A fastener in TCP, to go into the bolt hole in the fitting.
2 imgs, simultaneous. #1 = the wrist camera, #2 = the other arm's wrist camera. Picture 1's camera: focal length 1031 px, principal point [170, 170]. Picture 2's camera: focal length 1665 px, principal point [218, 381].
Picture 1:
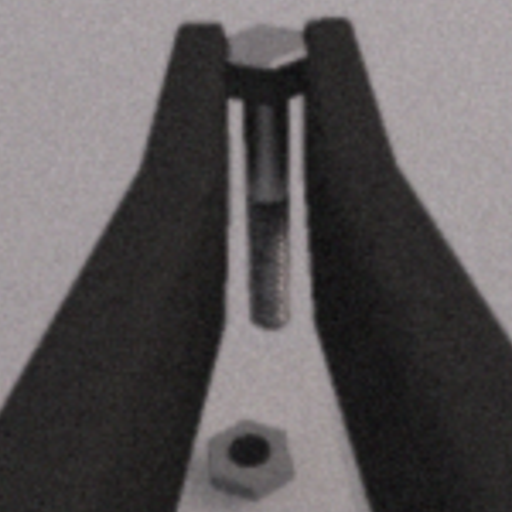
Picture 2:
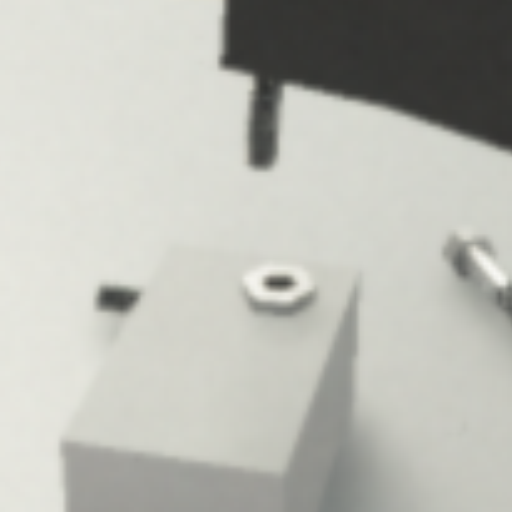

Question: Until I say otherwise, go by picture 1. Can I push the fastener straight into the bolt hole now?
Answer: No. Tilt the fastener's tail end 3° away from the camera, pivoting on its bottom. Shift the fastener 4.4 mm left and 5.0 mm towards the camera. Then slide it straight in.
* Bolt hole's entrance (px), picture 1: [249, 450]
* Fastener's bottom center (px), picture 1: [270, 317]
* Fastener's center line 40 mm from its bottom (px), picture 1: [265, 65]
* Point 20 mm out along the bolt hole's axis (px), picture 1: [240, 346]
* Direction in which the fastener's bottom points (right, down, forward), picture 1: [0.07, 0.82, 0.57]
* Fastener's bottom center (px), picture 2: [260, 163]
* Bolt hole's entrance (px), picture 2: [278, 282]
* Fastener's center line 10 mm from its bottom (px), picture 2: [264, 109]
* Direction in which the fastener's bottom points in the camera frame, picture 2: [-0.06, 0.83, 0.56]
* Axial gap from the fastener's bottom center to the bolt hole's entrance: 20.5 mm
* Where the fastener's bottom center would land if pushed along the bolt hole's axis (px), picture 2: [259, 265]
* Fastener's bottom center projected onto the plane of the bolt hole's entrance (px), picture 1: [277, 424]
